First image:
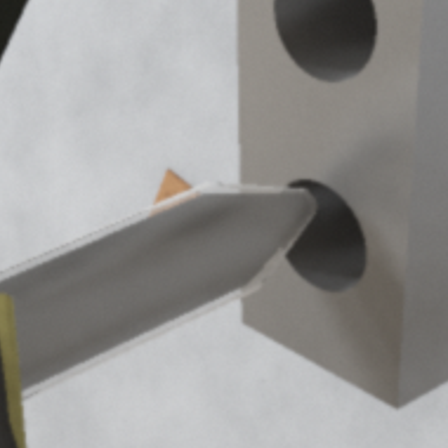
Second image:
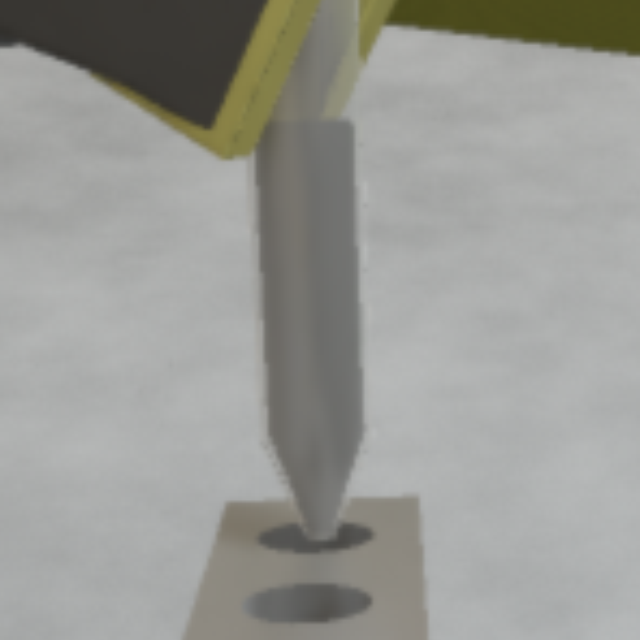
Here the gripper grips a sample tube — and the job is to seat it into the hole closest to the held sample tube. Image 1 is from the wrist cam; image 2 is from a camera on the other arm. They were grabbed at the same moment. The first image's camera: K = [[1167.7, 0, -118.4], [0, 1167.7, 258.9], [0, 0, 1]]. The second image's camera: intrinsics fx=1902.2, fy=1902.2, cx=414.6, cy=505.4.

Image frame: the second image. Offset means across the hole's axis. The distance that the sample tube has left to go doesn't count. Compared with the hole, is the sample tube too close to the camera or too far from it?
Too close
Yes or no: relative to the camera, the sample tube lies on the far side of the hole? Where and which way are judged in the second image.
No
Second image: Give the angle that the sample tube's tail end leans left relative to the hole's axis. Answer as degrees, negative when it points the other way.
0
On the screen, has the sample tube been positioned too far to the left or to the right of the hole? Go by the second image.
It has been positioned too far to the right.
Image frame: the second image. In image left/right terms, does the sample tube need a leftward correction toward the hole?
Yes
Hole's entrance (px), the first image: [318, 236]
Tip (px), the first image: [306, 202]
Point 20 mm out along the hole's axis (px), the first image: [191, 295]
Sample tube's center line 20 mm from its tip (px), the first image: [177, 260]
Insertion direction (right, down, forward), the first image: [0.87, -0.35, 0.35]
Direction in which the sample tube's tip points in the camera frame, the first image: [0.87, -0.35, 0.35]
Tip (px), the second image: [320, 537]
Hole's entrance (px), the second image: [315, 536]
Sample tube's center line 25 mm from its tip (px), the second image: [312, 338]
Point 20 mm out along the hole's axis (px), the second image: [309, 381]
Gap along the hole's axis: 1 mm
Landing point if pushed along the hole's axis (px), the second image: [321, 546]
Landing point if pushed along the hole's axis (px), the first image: [313, 199]
